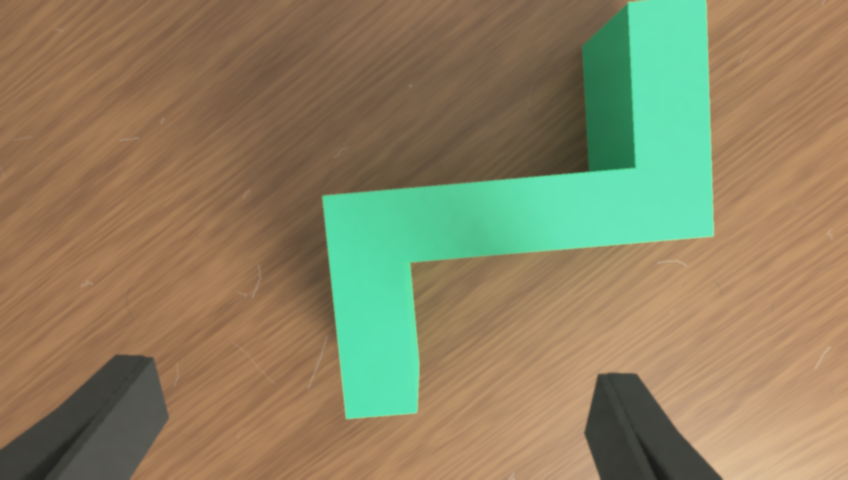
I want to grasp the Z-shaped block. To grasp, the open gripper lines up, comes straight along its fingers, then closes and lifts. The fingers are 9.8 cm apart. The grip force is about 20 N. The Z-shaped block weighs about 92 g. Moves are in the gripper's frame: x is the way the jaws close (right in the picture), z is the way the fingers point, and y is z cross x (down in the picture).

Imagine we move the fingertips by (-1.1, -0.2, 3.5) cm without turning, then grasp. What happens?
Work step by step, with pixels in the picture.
Open fingertips: (185, 297) and (519, 309)
Their height above the table: 1.1 cm
Way in: clear.
The fingers overlap it by 2.8 cm from their tips.
Width at the pads: 1.8 cm
Once gripped, the pads press on it head-on.
Weight: about 92 g
Center of mass: (506, 213)
The pads can hold that.
Answer: It's held firmly, and lifts cleanly.

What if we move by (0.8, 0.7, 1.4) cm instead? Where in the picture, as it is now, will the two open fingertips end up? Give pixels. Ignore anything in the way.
(224, 371) and (601, 385)

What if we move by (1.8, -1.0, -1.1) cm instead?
(214, 387) and (703, 405)
